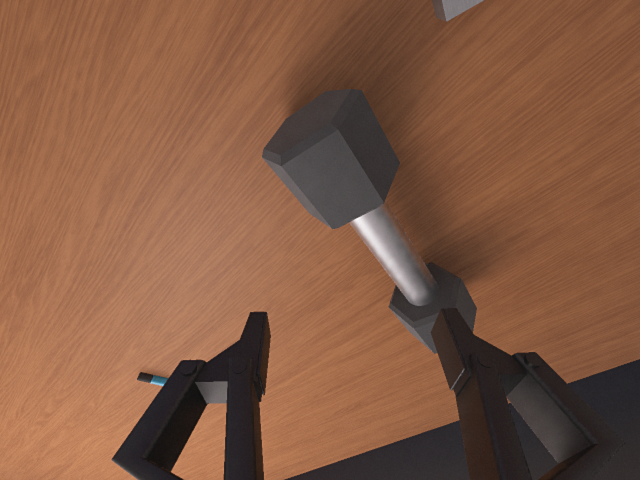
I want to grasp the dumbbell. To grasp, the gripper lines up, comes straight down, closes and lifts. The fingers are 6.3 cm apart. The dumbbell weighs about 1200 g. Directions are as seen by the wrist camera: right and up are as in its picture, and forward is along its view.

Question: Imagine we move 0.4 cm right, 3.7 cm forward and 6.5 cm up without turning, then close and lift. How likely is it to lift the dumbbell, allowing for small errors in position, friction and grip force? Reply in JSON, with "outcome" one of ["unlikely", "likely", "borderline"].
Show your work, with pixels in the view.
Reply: Open fingertips: (289, 172) and (416, 171)
Their height above the table: 3.0 cm
Way in: a finger hits the dumbbell at (286, 174).
Answer: {"outcome": "unlikely"}
